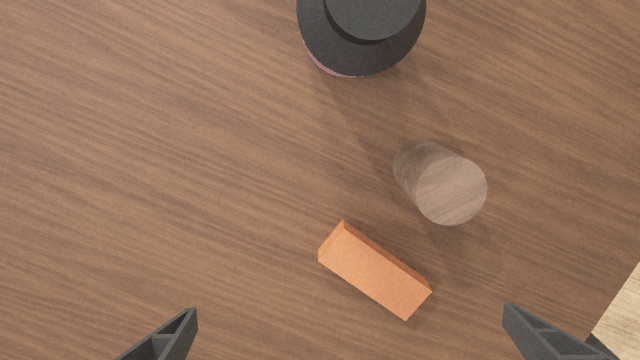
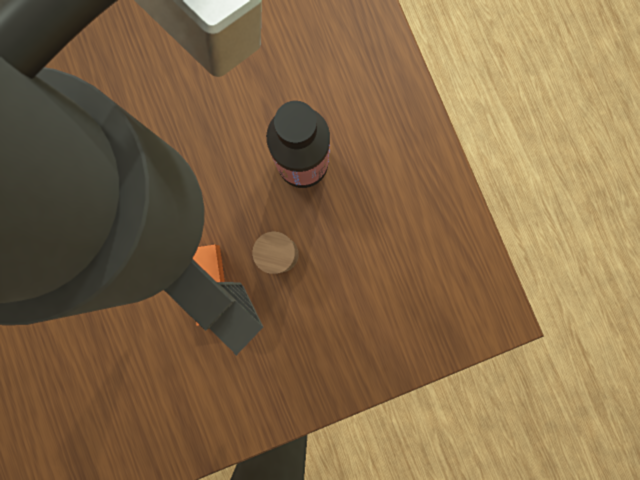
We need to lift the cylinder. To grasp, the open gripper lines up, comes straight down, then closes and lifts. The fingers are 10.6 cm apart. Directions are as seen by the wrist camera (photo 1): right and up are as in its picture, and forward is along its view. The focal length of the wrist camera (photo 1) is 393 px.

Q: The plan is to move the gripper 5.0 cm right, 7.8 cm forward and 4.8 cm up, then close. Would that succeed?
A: Yes.

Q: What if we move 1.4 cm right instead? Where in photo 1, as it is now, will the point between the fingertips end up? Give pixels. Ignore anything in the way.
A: (390, 316)
